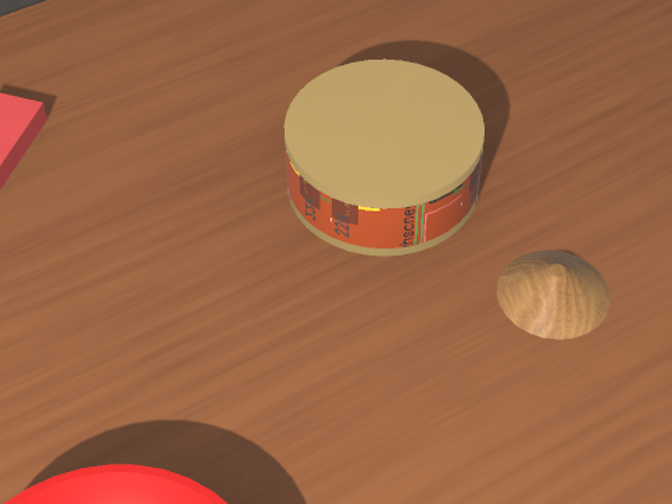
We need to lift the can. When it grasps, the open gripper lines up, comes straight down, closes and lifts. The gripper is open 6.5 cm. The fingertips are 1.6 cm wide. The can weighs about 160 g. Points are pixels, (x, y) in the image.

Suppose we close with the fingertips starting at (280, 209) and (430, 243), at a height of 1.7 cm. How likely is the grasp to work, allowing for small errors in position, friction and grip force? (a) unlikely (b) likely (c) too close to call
a
